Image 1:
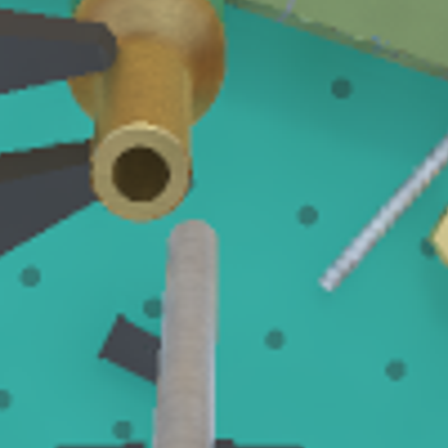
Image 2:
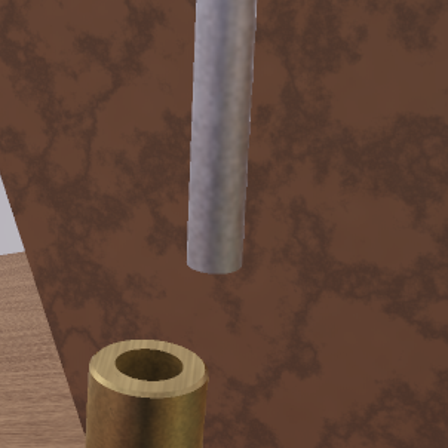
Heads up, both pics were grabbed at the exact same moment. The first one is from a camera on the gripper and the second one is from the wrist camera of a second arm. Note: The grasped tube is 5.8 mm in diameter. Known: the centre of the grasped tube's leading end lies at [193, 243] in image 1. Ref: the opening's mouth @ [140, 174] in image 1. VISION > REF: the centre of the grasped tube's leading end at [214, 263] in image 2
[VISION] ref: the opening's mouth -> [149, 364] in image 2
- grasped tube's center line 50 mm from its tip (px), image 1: [184, 435]
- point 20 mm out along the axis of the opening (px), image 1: [138, 240]
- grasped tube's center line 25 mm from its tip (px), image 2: [225, 20]
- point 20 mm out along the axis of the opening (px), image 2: [162, 176]
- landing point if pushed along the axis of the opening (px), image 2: [206, 346]
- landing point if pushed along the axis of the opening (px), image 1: [192, 212]
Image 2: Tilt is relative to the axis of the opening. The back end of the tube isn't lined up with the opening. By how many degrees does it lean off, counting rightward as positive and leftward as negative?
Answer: -2°
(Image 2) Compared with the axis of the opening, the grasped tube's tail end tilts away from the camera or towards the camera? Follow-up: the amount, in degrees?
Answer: towards, 1 deg
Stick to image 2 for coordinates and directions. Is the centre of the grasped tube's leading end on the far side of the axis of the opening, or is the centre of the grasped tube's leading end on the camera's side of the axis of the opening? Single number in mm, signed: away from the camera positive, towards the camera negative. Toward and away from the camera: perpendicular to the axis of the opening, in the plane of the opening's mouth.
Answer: 5
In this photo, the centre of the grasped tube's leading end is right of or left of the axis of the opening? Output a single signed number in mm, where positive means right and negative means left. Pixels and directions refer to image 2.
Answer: 6
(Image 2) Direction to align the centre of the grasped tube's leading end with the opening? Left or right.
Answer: left
